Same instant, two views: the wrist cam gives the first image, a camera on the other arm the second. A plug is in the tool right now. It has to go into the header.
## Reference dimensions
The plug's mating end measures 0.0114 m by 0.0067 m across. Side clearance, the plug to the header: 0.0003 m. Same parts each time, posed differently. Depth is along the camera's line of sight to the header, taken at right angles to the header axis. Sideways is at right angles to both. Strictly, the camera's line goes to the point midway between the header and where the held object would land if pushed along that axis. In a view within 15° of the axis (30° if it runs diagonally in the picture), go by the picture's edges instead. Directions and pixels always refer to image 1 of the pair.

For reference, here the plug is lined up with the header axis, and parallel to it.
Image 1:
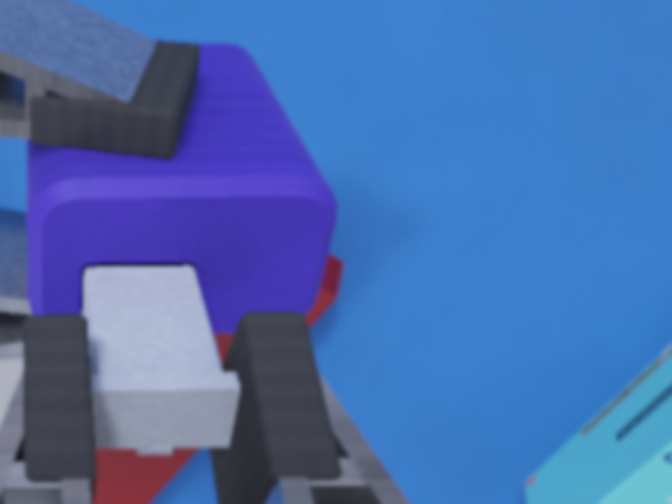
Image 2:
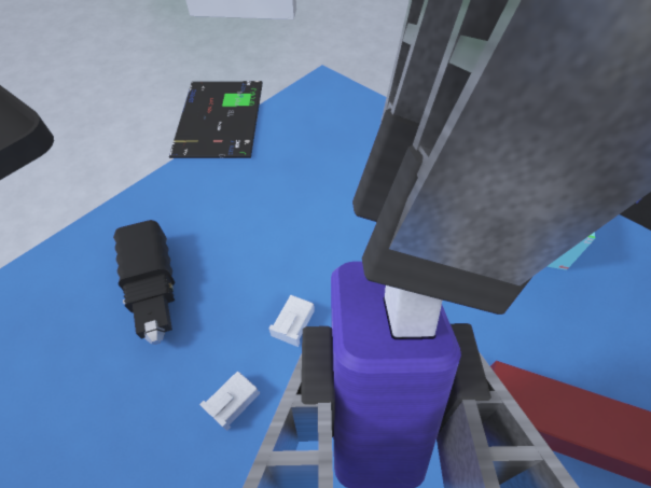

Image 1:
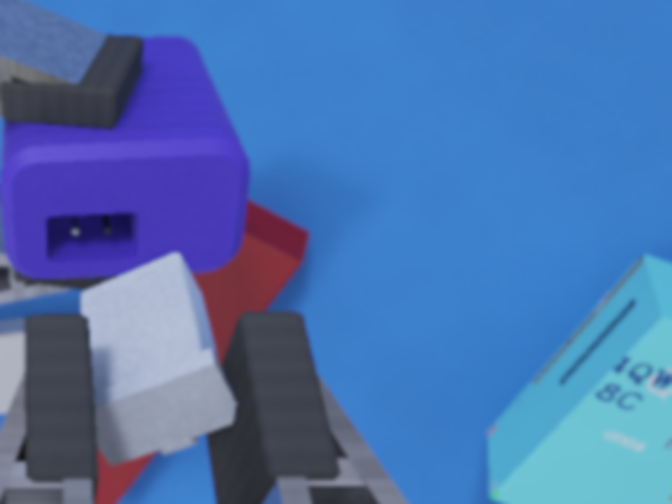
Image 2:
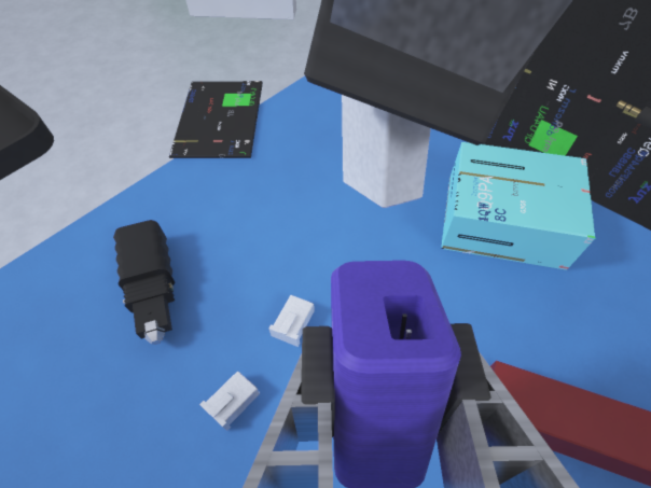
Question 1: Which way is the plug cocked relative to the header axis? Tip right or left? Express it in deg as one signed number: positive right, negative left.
1

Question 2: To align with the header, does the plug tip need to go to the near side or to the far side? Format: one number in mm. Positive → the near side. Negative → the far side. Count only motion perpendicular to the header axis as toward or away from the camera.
-5

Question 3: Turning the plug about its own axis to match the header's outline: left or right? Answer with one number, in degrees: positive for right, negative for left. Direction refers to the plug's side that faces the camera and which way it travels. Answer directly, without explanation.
26

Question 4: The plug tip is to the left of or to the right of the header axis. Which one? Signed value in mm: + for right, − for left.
5

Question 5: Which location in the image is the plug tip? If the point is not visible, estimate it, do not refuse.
x=140, y=294

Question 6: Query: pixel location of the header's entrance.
x=92, y=237

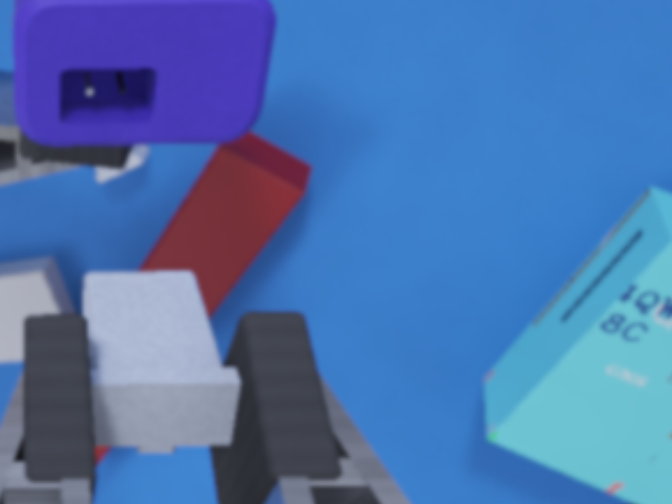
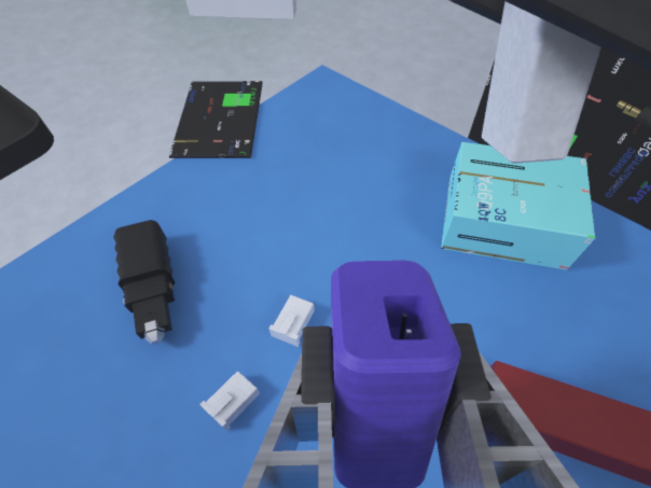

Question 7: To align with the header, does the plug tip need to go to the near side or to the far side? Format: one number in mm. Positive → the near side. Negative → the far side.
12

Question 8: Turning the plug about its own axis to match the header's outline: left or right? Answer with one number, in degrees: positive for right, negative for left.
0

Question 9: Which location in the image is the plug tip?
x=137, y=297

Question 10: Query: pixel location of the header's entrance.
x=107, y=96

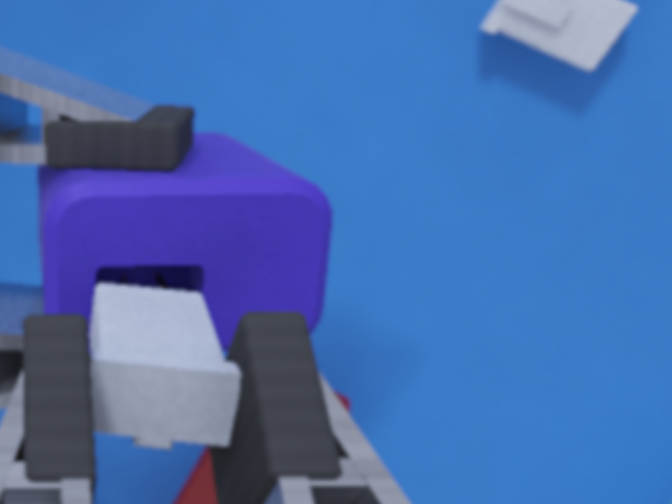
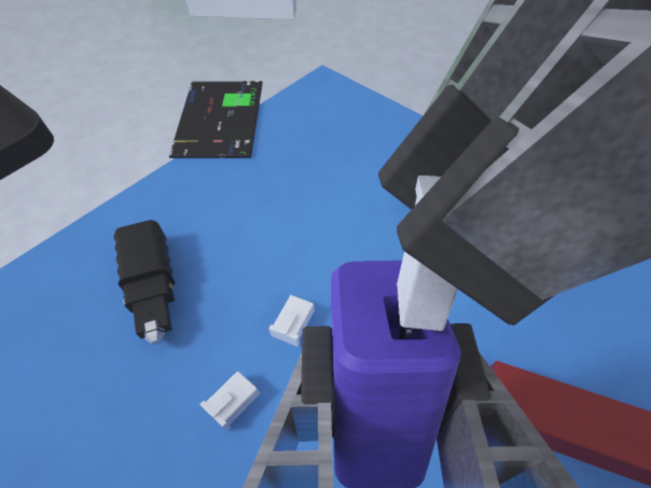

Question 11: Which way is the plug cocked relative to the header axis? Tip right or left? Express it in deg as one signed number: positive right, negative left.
5

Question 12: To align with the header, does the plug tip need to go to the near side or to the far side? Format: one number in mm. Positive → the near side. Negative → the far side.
1

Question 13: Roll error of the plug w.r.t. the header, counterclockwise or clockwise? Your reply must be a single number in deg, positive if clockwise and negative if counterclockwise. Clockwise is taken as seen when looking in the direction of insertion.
6

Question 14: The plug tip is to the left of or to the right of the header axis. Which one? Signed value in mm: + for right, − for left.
-1

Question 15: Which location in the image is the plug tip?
x=145, y=316

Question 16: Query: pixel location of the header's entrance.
x=149, y=296

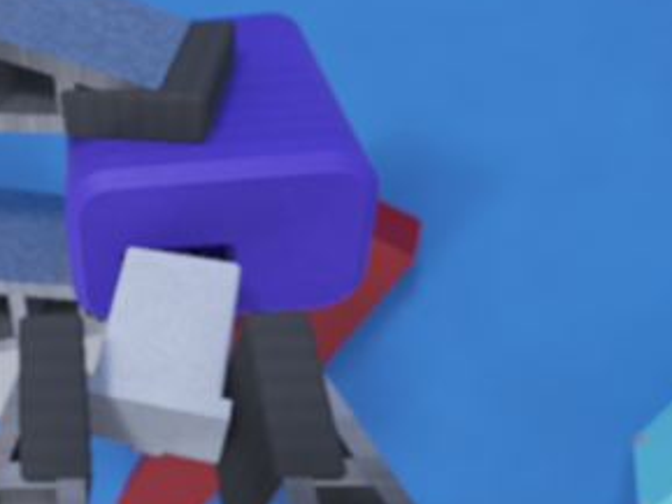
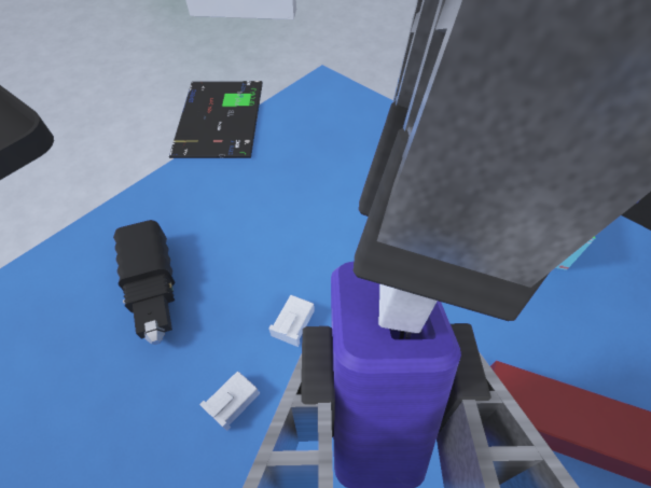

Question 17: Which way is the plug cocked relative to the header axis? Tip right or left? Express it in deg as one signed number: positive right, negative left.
14

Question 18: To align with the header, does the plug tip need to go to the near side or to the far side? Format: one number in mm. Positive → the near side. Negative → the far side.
-2

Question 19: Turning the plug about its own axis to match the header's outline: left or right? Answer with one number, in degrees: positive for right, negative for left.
-6

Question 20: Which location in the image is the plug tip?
x=180, y=276

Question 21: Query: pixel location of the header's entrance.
x=178, y=274
